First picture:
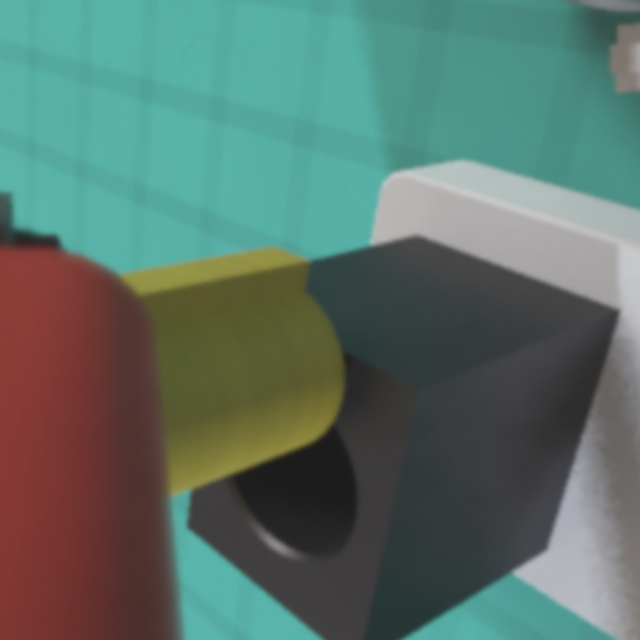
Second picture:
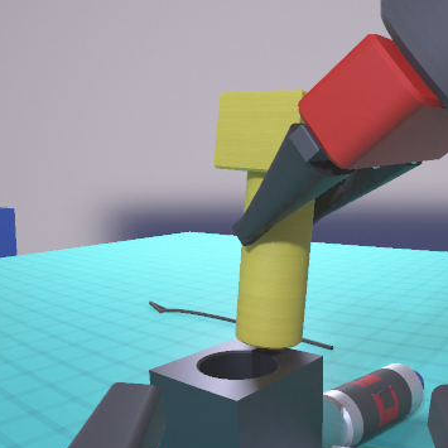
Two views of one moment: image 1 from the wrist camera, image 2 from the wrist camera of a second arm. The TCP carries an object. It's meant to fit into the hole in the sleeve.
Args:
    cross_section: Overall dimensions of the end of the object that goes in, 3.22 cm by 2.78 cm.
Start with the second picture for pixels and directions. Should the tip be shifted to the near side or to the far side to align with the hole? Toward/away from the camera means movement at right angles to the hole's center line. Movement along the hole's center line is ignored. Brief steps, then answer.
The second picture: tip at (268, 338), hole at (238, 363)
The first picture: tip at (275, 360), hole at (283, 470)
Let g be the gap along the axis, d the offset away from the second picture's camera, and s the offset to the right in the second picture
s ≈ 12.4 mm
In the second picture it looks 10.1 mm out along the axis: 0.93 g + 0.36 d - 0.01 s = 10.1
In the first picture it looks -16.2 mm across the axis (down is positive): -1.0 d + 0.1 s = -16.2
Solving: g = 4.2 mm, d = 17.4 mm
Answer: near side
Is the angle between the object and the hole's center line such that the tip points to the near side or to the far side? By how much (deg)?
1 deg to the near side
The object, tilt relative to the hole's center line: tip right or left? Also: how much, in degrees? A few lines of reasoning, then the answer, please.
Tip at (268, 338)
50 mm back along its center line: (278, 219)
If it were straight, that would be at (266, 218)
The difference has a component of 11.8 px right
At about 2.5 px/mm, that's 11.8 / 2.5 = 4.7 mm
Its rear end leans asin(4.7 / 50) = 5° that way, so its tip points left
Answer: 5 deg left
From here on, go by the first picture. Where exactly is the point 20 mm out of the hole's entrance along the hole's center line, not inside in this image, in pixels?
(194, 506)
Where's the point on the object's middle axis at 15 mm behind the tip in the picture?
(210, 380)
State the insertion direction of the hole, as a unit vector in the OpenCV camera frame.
[0.81, -0.20, 0.56]
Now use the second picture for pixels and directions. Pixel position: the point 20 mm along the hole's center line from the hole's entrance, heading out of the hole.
(236, 314)
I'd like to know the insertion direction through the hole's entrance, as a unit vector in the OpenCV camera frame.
[0.01, 1.00, 0.06]
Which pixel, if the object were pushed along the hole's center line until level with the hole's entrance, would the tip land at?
(268, 348)
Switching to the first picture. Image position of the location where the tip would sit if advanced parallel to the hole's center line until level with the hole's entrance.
(293, 354)
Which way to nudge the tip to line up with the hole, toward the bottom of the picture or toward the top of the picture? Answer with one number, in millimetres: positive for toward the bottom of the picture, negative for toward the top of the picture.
+17.1
